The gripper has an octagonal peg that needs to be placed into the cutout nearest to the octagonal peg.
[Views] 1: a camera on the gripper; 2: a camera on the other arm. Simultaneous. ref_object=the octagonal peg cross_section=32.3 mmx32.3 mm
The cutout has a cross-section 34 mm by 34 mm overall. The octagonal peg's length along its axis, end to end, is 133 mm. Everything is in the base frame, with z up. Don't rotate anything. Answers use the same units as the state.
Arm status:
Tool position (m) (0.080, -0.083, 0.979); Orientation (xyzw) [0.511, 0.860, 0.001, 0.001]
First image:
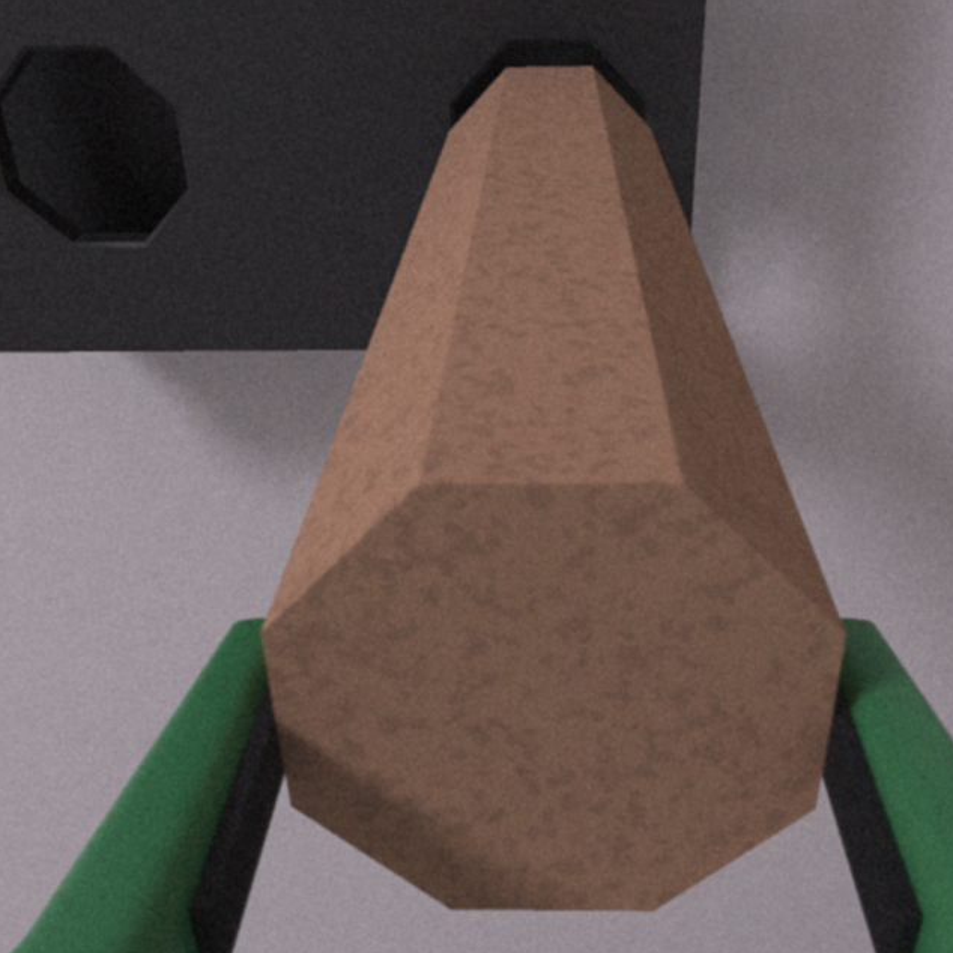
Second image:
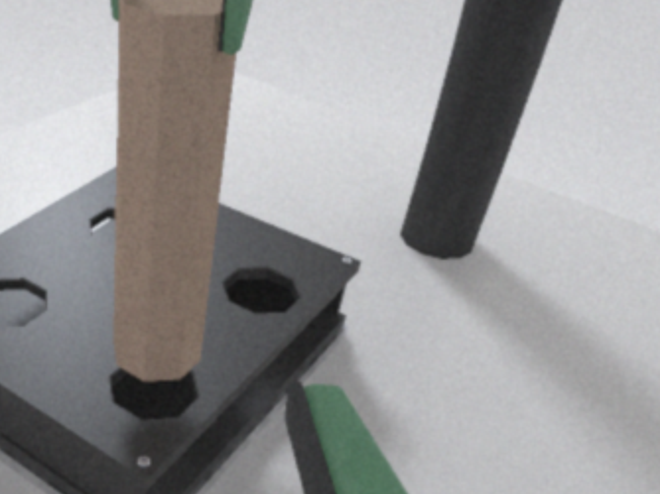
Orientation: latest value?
[0.511, 0.860, 0.001, 0.001]
